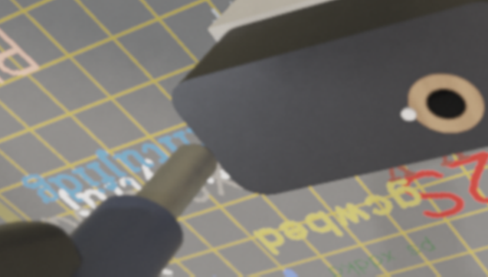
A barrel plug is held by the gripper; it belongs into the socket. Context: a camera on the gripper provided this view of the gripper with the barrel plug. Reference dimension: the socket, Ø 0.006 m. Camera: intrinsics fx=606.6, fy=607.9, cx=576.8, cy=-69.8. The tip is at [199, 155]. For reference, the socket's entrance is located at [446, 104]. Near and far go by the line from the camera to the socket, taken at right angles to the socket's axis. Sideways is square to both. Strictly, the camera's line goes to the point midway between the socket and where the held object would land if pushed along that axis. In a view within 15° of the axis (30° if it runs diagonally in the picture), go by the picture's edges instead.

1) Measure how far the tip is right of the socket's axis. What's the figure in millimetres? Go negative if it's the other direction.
-25.4
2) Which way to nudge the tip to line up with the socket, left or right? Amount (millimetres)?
right, 25.4 mm
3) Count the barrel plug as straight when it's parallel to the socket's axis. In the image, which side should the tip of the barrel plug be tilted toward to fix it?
Left
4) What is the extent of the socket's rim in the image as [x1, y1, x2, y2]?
[425, 87, 467, 119]
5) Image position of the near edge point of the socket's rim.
[455, 90]
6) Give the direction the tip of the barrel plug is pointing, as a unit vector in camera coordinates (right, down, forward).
[0.04, -0.39, 0.92]
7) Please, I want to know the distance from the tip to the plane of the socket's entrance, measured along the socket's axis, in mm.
10.6 mm
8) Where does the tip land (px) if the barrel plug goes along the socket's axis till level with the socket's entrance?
[243, 97]
